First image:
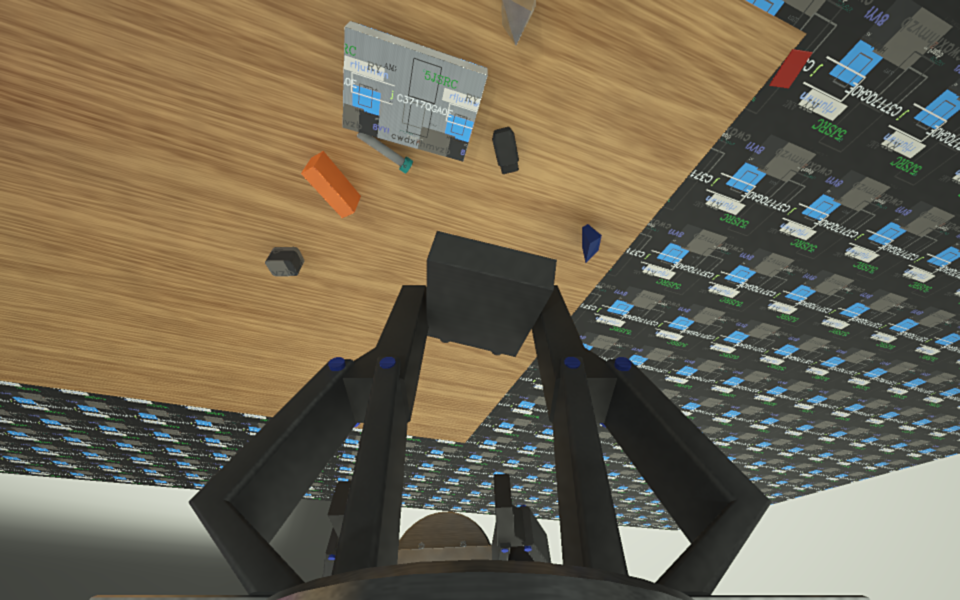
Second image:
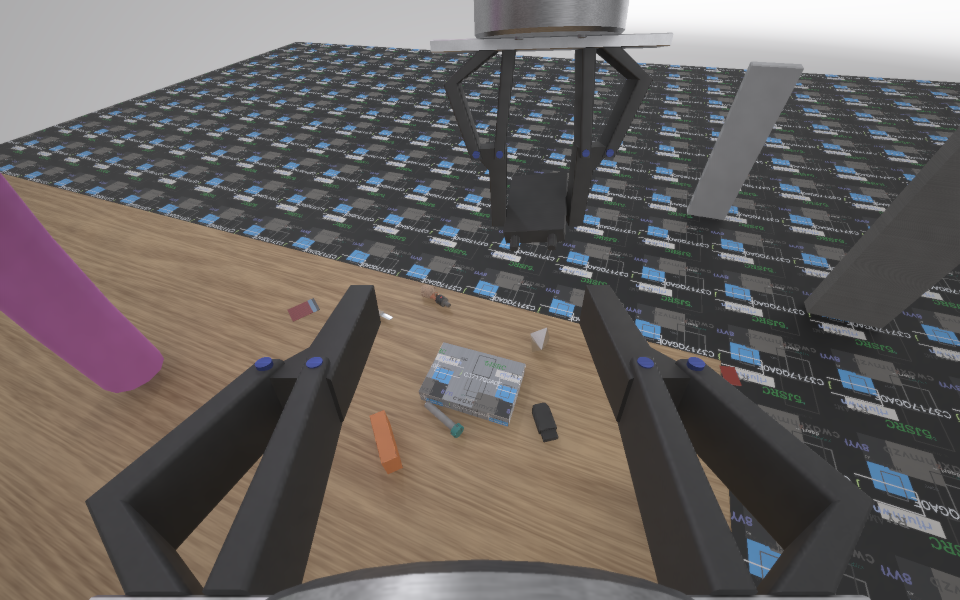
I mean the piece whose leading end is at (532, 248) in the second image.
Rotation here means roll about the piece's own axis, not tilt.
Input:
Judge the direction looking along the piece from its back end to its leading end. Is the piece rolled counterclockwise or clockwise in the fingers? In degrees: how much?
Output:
11 deg clockwise
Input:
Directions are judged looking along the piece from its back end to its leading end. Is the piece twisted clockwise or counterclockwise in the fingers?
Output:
clockwise
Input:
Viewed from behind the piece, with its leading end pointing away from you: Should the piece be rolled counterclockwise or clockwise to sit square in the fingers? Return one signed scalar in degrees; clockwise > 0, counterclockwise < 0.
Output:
-11
